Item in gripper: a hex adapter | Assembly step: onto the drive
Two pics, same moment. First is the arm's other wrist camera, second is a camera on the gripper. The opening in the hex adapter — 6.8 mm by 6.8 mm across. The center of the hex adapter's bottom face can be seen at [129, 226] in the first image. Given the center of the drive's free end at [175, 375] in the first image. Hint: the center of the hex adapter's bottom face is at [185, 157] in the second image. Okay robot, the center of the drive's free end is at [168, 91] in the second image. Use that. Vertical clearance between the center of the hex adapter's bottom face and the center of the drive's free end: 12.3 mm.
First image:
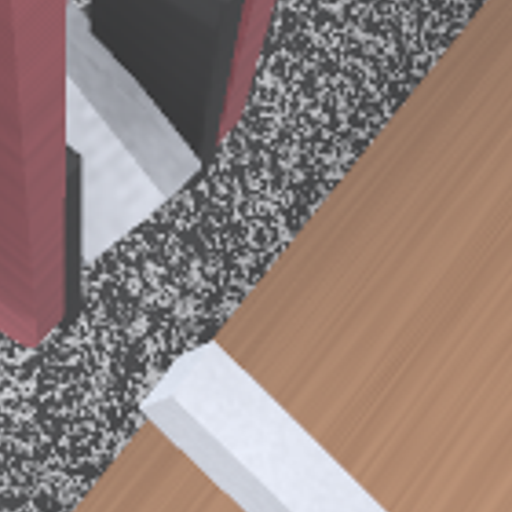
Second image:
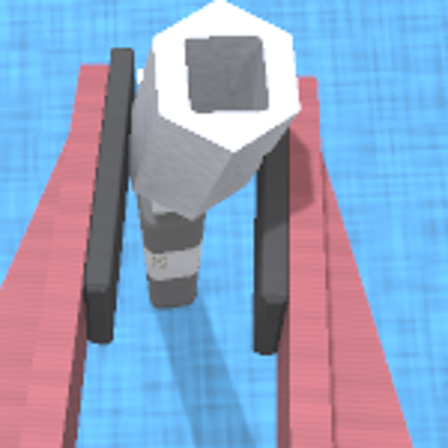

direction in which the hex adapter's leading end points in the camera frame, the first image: [0.63, 0.77, 0.13]
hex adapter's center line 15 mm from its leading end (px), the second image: [209, 109]
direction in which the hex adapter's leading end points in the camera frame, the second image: [-0.12, 0.29, 0.95]
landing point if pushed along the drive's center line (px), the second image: [184, 185]
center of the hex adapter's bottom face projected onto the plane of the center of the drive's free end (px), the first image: [247, 343]
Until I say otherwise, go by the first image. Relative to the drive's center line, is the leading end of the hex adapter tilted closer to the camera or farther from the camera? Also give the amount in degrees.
4° closer
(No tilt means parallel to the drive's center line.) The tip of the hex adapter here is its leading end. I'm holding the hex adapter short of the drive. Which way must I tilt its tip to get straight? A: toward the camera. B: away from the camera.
B
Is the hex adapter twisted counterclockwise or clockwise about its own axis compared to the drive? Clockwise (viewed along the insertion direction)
clockwise
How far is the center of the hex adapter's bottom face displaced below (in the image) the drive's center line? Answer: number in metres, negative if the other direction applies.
-0.0056
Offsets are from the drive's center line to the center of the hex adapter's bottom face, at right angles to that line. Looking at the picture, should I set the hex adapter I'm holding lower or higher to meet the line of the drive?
lower
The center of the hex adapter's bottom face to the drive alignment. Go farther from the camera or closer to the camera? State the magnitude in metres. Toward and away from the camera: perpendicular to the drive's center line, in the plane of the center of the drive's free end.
0.0099 m farther
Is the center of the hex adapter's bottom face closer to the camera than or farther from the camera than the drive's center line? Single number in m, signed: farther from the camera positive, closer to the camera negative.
-0.0099
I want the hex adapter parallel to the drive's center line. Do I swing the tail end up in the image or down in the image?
down
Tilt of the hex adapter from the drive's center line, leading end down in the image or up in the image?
down
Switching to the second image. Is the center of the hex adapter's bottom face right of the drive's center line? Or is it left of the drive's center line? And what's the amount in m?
0.0019 m right
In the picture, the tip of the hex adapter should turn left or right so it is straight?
right
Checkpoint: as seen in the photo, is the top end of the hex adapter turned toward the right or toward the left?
right
